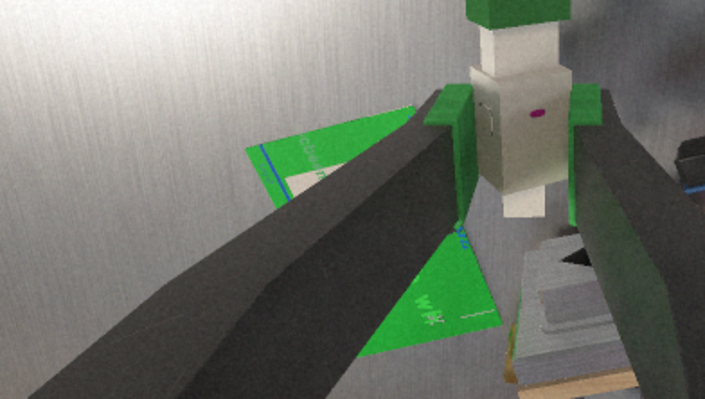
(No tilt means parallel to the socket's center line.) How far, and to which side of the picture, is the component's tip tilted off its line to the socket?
14° to the left
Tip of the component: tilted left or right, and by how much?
Left by 14°
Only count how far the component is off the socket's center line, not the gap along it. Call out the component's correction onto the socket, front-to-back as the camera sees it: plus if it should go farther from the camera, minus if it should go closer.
+2.0 mm
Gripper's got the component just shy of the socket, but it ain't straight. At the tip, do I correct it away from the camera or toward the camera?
Away
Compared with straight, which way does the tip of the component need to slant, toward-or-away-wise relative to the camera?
Away from the camera
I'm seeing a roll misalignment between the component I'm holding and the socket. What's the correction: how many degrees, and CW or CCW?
32° CW
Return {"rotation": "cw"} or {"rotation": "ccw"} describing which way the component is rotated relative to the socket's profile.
{"rotation": "ccw"}
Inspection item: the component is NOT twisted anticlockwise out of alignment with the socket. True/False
False
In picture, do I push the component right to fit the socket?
Yes
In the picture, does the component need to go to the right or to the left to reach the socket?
It needs to go to the right.
